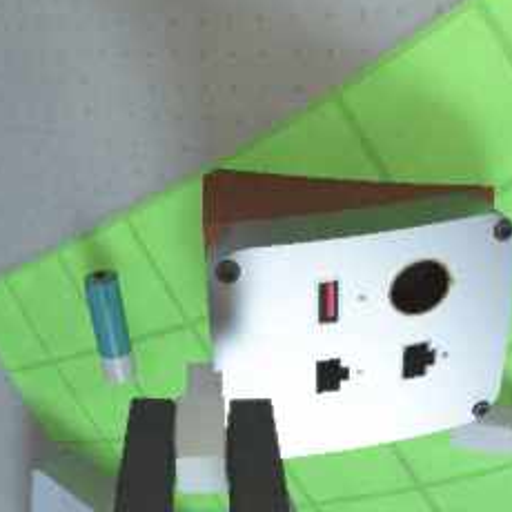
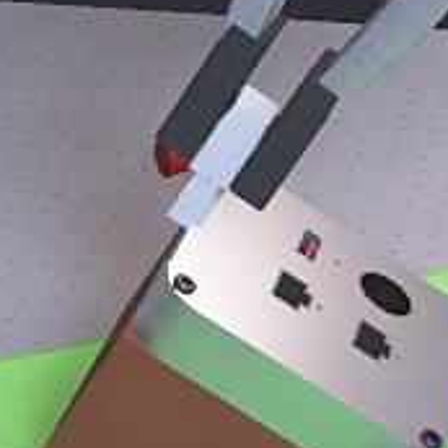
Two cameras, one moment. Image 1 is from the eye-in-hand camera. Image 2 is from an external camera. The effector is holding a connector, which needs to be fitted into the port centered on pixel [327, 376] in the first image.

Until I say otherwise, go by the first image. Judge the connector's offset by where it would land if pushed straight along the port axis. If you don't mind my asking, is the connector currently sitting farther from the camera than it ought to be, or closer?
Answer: closer
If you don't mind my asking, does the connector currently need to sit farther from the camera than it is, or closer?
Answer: farther
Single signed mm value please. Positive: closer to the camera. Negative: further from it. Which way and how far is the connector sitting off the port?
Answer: 6
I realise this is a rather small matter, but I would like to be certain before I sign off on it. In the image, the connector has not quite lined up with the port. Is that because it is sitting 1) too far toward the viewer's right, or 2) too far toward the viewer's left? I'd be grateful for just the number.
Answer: 2
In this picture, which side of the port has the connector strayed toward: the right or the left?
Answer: It has strayed toward the left.
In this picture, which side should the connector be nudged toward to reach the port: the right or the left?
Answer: It should be nudged toward the right.
